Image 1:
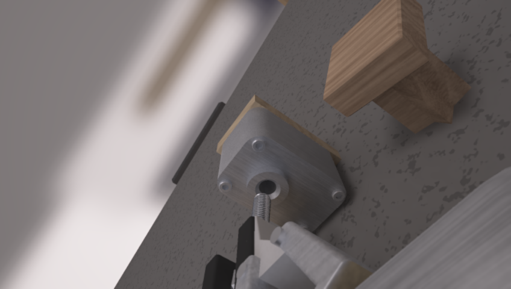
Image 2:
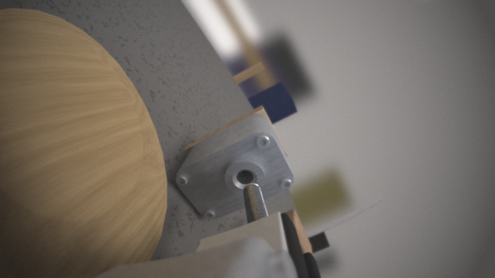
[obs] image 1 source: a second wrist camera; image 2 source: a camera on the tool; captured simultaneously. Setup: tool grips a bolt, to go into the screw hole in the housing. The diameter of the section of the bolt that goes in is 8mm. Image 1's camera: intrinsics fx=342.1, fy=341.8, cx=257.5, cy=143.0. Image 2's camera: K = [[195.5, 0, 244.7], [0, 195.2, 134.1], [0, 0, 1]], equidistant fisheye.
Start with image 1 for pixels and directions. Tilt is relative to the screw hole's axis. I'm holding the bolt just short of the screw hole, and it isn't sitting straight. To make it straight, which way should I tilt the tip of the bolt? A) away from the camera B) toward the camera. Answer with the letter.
B
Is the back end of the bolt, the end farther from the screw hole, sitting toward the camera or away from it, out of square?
Toward the camera
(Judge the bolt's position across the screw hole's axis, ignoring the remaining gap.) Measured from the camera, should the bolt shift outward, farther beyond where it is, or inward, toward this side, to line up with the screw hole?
Outward
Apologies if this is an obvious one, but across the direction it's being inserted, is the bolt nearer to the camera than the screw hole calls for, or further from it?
nearer
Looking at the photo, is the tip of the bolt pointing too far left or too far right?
It's pointing too far right.
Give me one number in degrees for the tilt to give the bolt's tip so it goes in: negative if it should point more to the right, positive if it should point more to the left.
+5°
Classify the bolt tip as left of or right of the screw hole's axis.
left
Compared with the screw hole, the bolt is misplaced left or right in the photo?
Left
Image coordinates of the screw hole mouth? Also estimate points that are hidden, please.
(267, 189)
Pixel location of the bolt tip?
(262, 200)
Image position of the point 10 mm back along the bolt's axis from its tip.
(260, 213)
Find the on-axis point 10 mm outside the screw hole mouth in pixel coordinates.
(268, 202)
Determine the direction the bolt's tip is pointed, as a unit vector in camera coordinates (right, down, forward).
[0.08, -0.39, 0.92]
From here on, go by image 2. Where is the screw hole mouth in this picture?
(244, 179)
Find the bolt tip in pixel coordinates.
(251, 190)
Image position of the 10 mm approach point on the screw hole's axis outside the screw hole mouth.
(244, 191)
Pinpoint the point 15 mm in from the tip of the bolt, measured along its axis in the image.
(256, 211)
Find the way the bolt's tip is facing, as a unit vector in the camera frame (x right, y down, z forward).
[-0.09, -0.29, 0.95]
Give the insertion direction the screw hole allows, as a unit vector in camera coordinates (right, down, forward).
[0.02, -0.35, 0.94]
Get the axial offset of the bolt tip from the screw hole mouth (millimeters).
11.3 mm
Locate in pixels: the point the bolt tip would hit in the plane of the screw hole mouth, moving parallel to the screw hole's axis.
(251, 176)
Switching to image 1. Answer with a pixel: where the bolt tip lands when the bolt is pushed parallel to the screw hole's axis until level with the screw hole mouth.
(261, 186)
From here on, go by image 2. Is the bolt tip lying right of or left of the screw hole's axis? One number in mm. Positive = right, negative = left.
3.2
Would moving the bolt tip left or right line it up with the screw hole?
left
